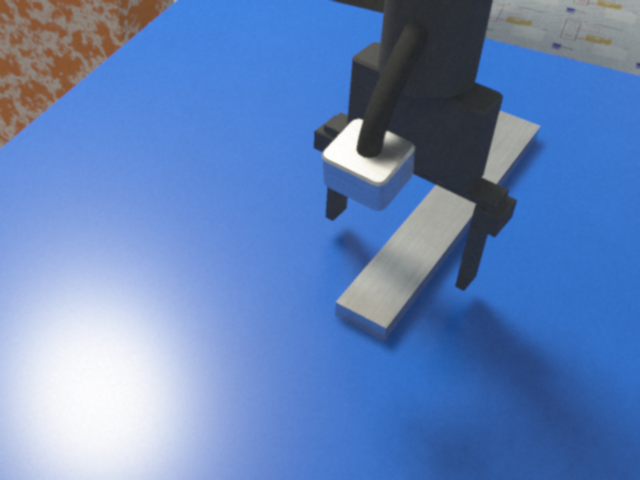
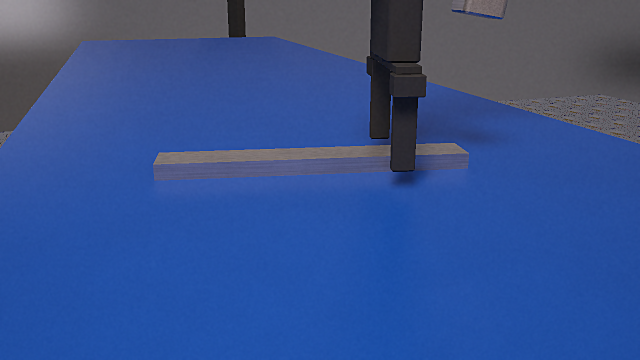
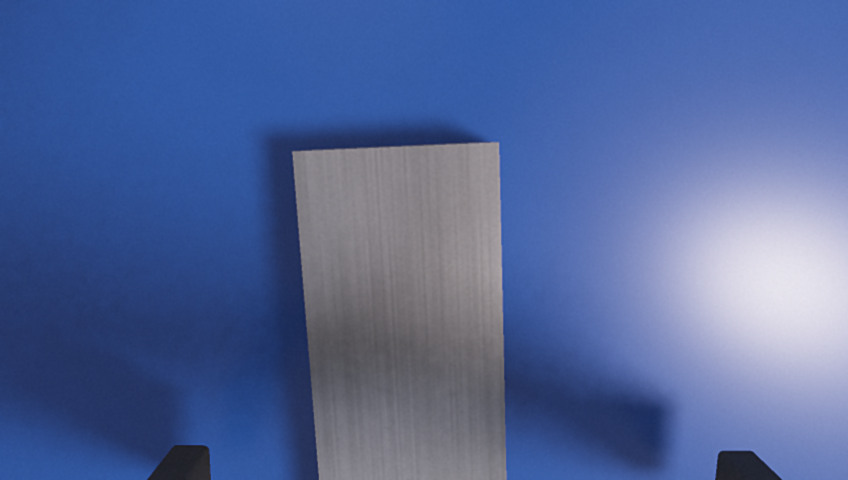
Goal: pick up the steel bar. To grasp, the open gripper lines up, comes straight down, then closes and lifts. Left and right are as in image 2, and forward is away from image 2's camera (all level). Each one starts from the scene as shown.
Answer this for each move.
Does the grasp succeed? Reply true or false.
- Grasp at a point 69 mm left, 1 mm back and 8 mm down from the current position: true
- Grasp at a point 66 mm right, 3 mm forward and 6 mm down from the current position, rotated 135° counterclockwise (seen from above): false
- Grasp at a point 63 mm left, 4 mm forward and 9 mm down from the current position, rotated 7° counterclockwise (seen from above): true
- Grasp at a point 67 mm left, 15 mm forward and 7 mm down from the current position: true
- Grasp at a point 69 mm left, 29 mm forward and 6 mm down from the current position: true
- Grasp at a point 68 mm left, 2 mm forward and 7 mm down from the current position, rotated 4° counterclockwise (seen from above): true
